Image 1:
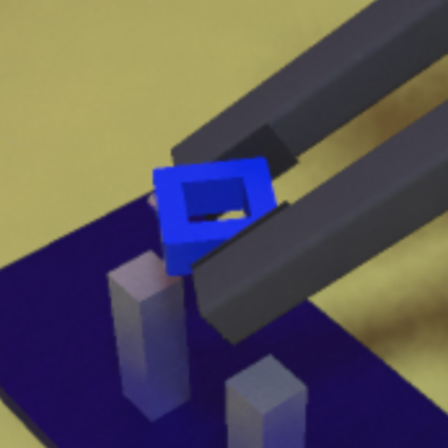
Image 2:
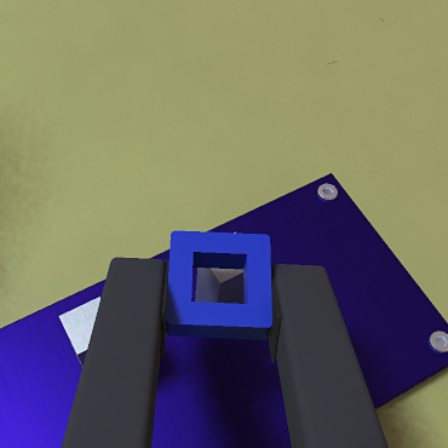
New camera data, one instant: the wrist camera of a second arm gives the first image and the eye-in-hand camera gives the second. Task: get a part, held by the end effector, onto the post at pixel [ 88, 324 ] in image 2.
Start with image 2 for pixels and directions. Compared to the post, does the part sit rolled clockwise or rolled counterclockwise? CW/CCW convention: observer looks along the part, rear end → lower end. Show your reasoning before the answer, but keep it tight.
Across its lower end, its midline runs from [168, 289] to [266, 293]
Matched to the post, that would run from [174, 313] to [259, 271]
So it's rolled about 31° clockwise
=> clockwise
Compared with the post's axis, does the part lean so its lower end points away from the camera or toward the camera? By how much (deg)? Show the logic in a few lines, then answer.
Lower end at [217, 291]
10 mm back along its center line: [221, 268]
If it were straight, that would be at [221, 268]
The difference has a component of 0.0 px toward the camera
At about 5.26 px/mm, that's 0.0 / 5.26 = 0.0 mm
Its rear end leans asin(0.0 / 10) = 0° that way
=> 0 degrees
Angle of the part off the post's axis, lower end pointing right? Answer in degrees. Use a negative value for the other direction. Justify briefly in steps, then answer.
Lower end at [217, 291]
10 mm back along its center line: [221, 268]
If it were straight, that would be at [221, 268]
The difference has a component of 0.0 px left
At about 5.77 px/mm, that's 0.0 / 5.77 = 0.0 mm
Its rear end leans asin(0.0 / 10) = 0° that way
=> 0
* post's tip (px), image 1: [266, 384]
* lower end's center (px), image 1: [217, 233]
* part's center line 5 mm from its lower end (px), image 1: [216, 207]
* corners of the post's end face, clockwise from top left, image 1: [225, 381], [270, 354], [306, 386], [262, 414]
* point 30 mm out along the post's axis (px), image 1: [267, 226]
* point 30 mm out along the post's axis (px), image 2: [64, 255]
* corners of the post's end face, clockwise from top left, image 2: [58, 316], [99, 296], [119, 333], [77, 354]
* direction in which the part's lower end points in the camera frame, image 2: [-0.03, 0.46, 0.89]
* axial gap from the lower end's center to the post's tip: 9.3 mm
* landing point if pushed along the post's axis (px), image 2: [214, 310]
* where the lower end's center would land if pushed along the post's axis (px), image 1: [219, 278]
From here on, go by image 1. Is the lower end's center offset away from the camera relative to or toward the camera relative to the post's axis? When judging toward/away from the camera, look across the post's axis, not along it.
away
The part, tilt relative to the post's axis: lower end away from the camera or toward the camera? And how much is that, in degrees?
0 degrees
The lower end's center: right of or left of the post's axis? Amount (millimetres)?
left, 7.2 mm
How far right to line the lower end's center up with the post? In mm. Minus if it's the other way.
7.2
